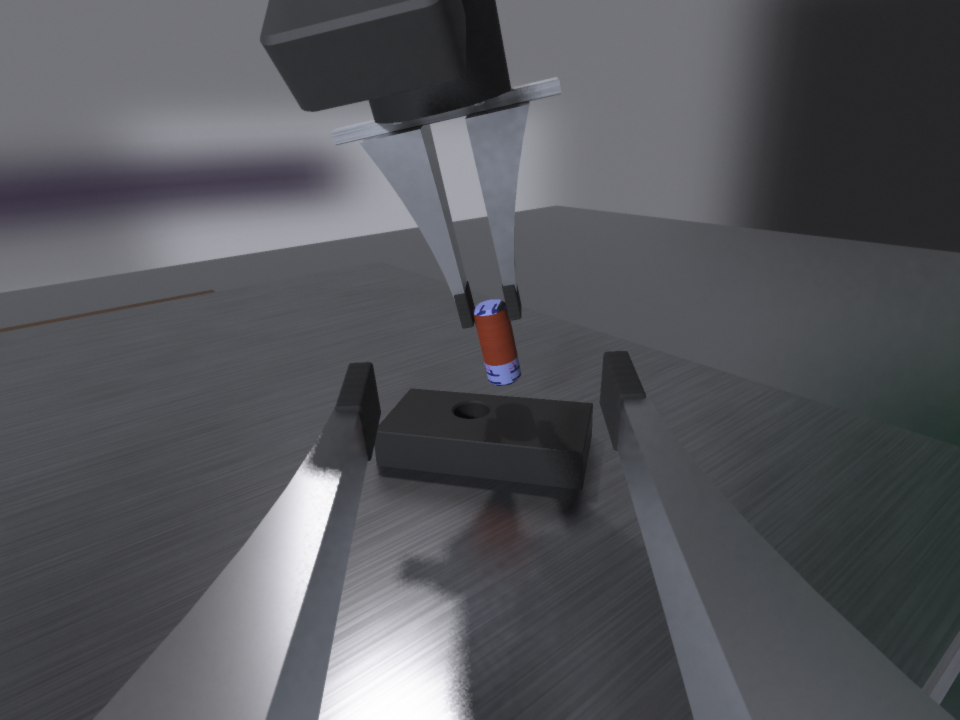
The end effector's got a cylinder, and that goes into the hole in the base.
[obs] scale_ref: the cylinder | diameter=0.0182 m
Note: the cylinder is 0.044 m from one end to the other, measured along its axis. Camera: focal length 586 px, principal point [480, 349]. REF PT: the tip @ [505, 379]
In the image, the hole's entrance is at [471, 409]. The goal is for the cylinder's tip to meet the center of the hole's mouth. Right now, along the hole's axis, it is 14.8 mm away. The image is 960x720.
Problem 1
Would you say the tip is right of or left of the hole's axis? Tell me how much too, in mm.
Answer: 18.8 mm right

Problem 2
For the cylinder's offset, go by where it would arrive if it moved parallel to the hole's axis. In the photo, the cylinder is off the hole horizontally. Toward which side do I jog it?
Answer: The left side

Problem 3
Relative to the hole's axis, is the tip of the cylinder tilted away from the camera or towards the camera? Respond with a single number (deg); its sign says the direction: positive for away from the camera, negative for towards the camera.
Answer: 4

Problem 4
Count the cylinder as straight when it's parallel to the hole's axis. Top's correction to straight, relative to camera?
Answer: 4° away from the camera.

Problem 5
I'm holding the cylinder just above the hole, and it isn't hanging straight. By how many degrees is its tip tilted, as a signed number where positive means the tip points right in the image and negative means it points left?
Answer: 10°

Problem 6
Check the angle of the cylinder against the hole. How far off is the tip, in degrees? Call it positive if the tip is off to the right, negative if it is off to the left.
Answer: +10°

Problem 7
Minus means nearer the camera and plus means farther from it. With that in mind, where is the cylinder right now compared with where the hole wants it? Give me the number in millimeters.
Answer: +5.0 mm
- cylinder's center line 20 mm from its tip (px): [498, 346]
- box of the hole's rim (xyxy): [453, 401, 489, 417]
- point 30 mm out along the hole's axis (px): [469, 358]
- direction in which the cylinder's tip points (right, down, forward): [0.21, 0.89, 0.41]
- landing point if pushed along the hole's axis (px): [506, 403]
